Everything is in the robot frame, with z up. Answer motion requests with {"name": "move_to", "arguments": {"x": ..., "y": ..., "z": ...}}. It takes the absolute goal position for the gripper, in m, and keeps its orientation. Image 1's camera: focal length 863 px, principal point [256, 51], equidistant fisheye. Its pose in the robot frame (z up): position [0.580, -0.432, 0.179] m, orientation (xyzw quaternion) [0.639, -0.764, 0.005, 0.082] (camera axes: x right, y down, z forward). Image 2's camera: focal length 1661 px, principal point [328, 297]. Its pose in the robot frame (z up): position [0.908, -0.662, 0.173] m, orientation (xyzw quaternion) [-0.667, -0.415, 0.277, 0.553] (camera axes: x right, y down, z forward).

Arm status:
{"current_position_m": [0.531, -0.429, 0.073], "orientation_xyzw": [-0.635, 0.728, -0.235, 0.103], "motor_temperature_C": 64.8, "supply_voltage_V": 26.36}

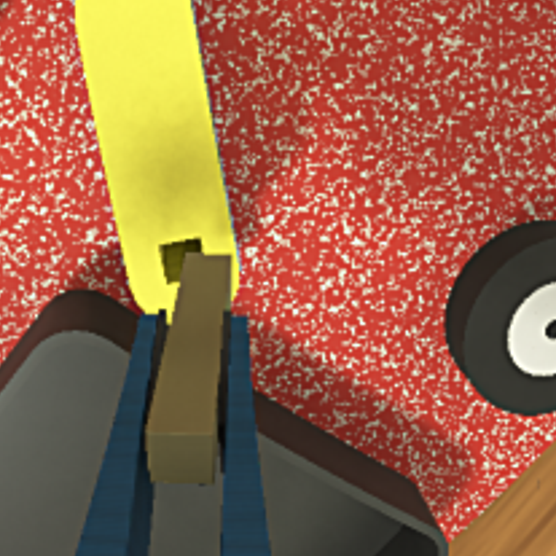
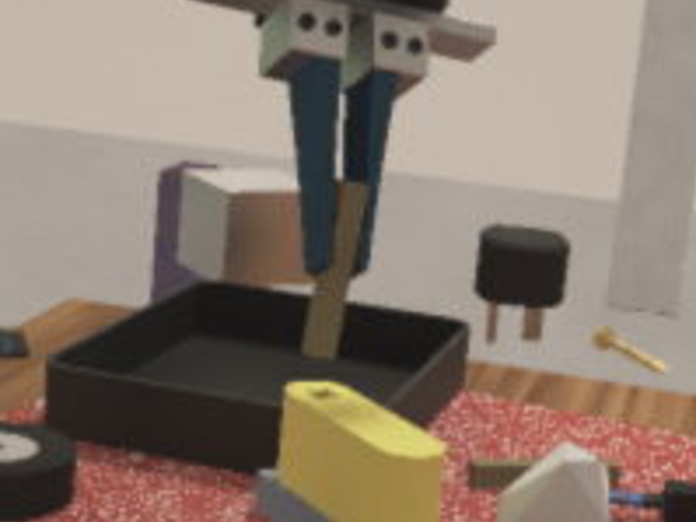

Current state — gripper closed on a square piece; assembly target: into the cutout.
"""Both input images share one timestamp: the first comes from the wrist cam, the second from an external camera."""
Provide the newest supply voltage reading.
26.36 V
